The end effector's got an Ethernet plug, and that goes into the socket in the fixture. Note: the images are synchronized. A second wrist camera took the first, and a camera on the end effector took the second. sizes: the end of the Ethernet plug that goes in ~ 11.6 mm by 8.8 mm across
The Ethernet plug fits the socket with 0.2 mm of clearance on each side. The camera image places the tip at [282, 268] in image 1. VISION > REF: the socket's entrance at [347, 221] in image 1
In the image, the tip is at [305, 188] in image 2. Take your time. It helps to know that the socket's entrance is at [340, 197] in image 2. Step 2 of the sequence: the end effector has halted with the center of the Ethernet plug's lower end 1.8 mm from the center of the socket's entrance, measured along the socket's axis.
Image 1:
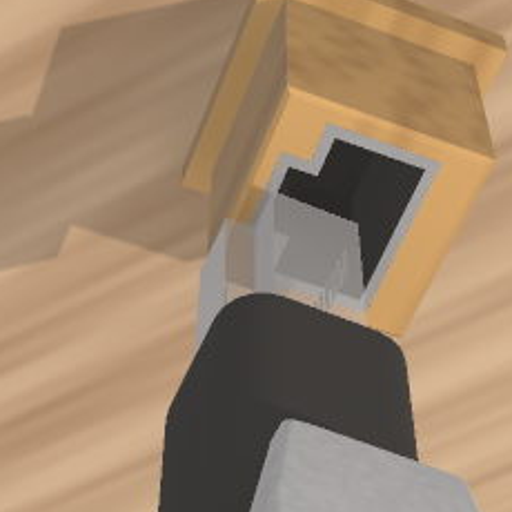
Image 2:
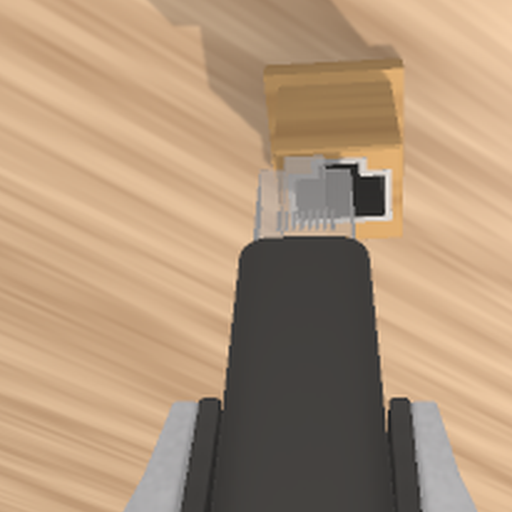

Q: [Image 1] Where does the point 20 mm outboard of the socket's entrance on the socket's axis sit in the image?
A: [360, 384]
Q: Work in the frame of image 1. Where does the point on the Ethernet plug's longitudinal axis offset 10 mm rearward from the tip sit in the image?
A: [284, 347]
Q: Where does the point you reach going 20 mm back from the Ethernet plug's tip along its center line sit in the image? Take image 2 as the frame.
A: [304, 313]
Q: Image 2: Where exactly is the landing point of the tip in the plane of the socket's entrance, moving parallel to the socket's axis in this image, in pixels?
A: [305, 179]
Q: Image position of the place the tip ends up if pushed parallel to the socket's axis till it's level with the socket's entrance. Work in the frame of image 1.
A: [282, 255]
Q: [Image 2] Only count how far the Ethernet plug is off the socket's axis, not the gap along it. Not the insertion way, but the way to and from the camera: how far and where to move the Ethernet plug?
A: 3.2 mm farther from the camera
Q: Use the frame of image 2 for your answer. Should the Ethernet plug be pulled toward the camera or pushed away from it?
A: pushed
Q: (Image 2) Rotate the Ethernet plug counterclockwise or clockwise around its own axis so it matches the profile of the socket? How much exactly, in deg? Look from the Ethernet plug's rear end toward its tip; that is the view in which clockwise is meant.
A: 3 degrees counterclockwise
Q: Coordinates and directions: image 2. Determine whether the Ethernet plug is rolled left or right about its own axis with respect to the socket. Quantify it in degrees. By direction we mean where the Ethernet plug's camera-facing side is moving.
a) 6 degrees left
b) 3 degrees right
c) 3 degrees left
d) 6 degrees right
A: b
